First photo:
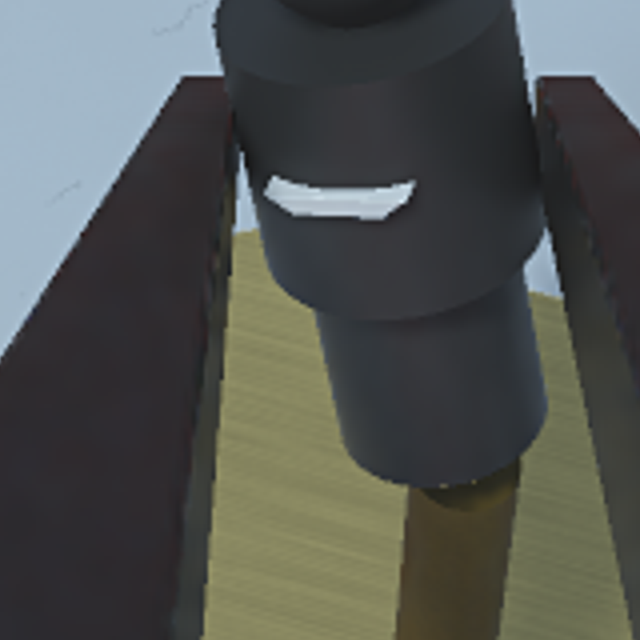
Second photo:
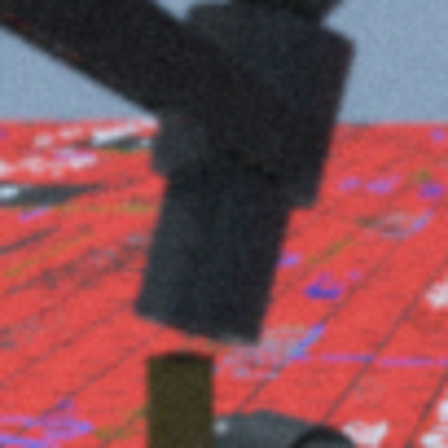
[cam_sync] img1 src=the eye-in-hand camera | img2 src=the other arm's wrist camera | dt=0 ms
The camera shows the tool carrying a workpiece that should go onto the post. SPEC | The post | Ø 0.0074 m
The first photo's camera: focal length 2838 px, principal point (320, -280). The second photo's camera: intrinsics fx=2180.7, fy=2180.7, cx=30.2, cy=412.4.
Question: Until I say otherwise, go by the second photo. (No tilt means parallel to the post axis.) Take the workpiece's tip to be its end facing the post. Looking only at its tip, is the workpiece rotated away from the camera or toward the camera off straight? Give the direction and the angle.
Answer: Toward the camera, 14.7°
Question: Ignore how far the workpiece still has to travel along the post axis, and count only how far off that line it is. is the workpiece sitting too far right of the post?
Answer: yes
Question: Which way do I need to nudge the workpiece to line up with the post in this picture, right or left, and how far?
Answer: Left, 1.5 mm
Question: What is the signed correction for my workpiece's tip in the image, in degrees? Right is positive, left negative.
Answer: 14.0°
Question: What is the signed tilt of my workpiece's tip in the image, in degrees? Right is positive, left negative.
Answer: -14.0°
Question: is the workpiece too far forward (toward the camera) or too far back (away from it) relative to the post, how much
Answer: too far back, 1.8 mm
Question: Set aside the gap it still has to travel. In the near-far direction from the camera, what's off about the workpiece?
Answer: It's too far from the camera.
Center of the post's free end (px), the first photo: (465, 462)
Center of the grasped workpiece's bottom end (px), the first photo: (444, 418)
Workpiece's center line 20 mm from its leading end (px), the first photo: (394, 171)
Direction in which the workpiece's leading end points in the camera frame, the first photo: [0.18, 0.88, 0.43]
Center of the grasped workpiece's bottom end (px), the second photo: (194, 331)
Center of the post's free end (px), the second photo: (180, 357)
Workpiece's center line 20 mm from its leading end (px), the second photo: (241, 147)
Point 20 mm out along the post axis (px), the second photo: (180, 164)
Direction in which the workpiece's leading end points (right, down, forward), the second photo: [-0.25, 0.97, -0.04]
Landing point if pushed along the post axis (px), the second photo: (194, 354)
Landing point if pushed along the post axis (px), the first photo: (442, 439)
